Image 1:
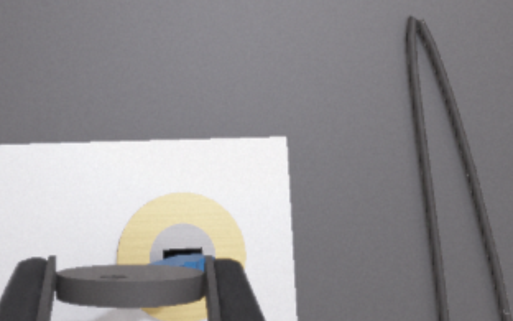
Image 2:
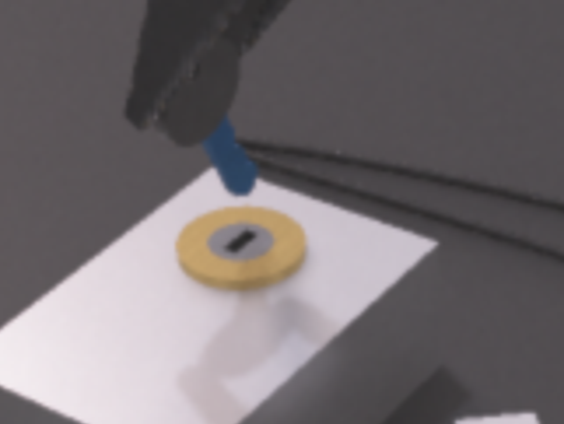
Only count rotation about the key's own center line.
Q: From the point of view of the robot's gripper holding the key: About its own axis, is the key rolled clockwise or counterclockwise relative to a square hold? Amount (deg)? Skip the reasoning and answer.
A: 0°

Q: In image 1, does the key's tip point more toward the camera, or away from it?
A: away
